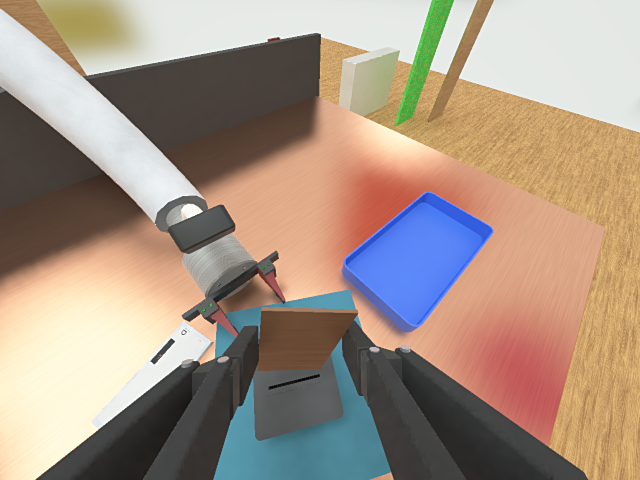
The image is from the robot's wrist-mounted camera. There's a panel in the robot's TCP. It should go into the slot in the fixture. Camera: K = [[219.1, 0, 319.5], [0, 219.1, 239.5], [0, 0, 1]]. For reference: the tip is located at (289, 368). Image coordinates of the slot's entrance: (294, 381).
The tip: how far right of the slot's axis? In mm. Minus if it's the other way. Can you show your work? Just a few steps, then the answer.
Tip at (289, 368), slot at (294, 381)
Gap along the axis ≈ 55.7 mm
Pushed straight in, it lands at (293, 375)
Its miss has a component of 1.1 px left
Scale that way ≈ 0.98 px/mm
Offset = 1.1 / 0.98 = 1.1 mm
Final answer: -1.1
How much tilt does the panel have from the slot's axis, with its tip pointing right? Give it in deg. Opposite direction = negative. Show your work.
Tip at (289, 368)
50 mm back along its center line: (298, 345)
If it were straight, that would be at (283, 359)
The difference has a component of 13.6 px right
At about 1.52 px/mm, that's 13.6 / 1.52 = 8.9 mm
Its back end leans asin(8.9 / 50) = 10° that way, so its tip points left
Final answer: -10
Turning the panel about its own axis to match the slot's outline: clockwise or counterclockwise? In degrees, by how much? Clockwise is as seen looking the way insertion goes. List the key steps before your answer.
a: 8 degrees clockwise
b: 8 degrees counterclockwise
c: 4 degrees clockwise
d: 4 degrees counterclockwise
Across its tip, its midline runs from (257, 369) to (320, 367)
Matched to the slot, that would run from (257, 375) to (319, 362)
So it's rolled about 8° clockwise
Final answer: b
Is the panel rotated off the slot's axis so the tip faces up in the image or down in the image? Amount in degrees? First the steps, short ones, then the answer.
Tip at (289, 368)
50 mm back along its center line: (298, 345)
If it were straight, that would be at (283, 359)
The difference has a component of 14.5 px up in the image
At about 1.69 px/mm, that's 14.5 / 1.69 = 8.6 mm
Its back end leans asin(8.6 / 50) = 10° that way, so its tip points down in the image
Final answer: down, 10 degrees
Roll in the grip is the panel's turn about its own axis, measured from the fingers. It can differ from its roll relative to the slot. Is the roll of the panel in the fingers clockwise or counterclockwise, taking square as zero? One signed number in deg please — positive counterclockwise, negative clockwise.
0
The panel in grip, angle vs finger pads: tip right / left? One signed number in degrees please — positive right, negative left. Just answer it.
-9
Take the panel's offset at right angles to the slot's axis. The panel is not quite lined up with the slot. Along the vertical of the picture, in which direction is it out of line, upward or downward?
Upward
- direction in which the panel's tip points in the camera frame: [-0.21, 0.71, 0.67]
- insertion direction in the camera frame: [-0.04, 0.60, 0.80]
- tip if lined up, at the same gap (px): (290, 376)
